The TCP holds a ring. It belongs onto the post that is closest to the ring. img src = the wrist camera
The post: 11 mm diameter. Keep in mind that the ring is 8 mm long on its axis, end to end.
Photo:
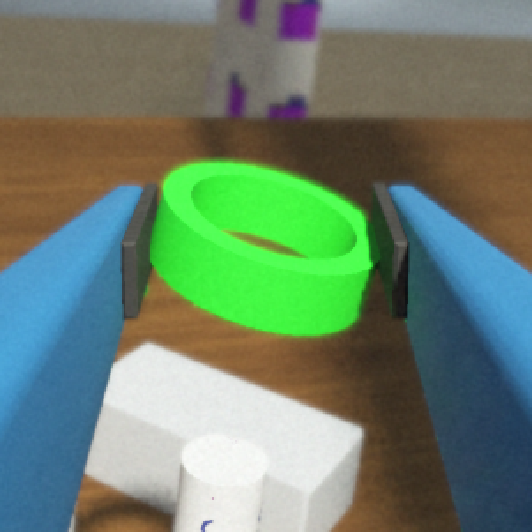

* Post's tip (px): [224, 459]
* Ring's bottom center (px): [256, 272]
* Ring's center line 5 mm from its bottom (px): [266, 237]
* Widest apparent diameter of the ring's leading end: 224 px
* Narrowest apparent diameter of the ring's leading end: 102 px
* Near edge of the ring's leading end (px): [248, 328]
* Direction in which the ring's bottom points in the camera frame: [-0.28, 0.92, 0.29]
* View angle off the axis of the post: 56 degrees
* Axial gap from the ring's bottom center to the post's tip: 23 mm
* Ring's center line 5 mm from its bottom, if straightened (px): [260, 235]
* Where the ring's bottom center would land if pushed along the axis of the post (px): [235, 430]

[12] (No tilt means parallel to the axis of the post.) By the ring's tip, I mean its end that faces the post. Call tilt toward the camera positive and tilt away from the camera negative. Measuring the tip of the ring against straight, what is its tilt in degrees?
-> -3°

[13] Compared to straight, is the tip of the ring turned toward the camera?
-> No

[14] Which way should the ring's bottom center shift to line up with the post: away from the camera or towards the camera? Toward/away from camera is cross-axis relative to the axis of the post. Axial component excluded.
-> Towards

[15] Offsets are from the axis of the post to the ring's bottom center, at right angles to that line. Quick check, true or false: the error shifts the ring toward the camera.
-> False

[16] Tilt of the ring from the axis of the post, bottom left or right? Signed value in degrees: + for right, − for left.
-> -9
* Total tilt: 10 degrees
